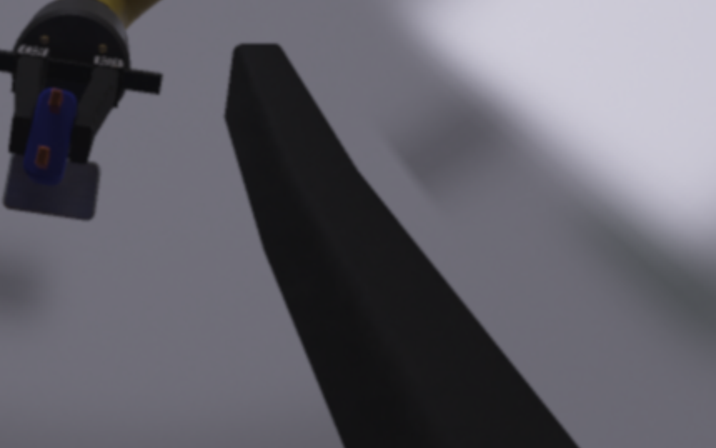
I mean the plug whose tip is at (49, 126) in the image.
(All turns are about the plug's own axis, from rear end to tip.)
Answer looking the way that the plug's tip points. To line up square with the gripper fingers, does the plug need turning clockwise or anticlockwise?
Clockwise

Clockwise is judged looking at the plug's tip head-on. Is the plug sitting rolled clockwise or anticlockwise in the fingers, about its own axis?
Clockwise
